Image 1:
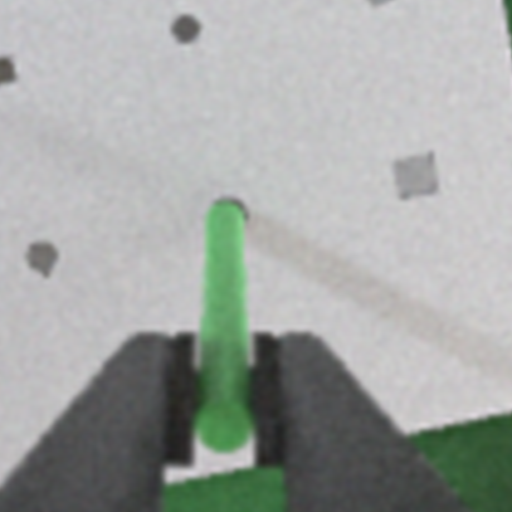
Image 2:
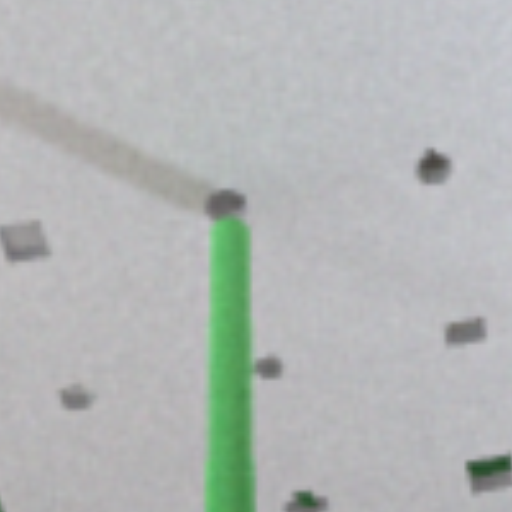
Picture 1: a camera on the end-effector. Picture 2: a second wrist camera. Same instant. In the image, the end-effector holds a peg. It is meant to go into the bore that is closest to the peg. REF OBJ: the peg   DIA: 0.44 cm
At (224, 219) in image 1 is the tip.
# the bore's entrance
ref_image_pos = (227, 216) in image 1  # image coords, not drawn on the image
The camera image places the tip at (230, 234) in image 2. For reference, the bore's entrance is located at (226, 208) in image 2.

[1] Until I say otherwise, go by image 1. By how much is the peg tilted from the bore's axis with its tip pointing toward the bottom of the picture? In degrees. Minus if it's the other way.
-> 1

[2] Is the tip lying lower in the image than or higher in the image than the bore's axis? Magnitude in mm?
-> Higher, 0.6 mm
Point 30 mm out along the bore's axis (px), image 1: (230, 284)
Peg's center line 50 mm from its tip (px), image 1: (224, 349)
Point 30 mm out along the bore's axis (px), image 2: (223, 376)
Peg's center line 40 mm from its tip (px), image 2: (230, 482)
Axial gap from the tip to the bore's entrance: 4.3 mm
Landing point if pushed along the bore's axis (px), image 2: (230, 212)
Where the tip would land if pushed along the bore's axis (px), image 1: (224, 211)
